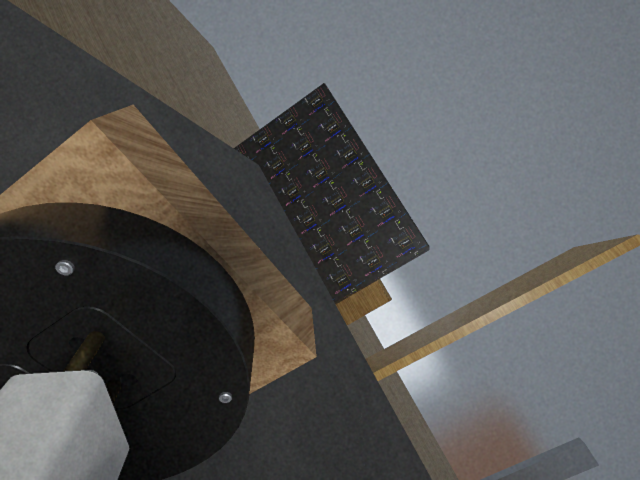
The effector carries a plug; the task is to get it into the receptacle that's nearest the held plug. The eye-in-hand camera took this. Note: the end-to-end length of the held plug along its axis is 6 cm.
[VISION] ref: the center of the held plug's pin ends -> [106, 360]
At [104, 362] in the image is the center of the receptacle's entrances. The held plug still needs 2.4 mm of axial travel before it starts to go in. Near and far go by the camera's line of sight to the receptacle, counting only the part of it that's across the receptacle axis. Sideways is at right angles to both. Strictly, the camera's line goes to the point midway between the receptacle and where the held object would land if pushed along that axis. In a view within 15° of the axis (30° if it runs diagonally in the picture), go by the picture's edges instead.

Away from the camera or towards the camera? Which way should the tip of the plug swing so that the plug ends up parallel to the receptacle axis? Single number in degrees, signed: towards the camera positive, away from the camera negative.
0
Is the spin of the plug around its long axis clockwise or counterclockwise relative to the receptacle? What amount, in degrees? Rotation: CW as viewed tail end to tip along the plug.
Clockwise, 33 deg
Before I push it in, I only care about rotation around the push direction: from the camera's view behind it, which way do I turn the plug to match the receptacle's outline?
Counterclockwise
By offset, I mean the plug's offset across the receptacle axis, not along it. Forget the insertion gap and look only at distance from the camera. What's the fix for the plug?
Move it away from the camera.
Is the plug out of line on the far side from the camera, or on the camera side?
On the camera side, 3.9 mm.
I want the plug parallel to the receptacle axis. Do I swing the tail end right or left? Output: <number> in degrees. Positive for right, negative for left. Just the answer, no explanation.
0
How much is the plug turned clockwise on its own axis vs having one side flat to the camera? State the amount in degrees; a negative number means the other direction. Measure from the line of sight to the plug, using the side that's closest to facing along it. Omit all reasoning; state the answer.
-35
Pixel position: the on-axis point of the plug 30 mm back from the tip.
[48, 462]
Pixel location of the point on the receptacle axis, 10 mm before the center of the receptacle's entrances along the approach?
[88, 389]
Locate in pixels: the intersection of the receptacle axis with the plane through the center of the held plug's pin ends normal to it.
[101, 368]
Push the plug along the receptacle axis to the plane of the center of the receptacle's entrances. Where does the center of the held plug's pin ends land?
[110, 354]
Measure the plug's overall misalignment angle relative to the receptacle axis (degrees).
0 deg
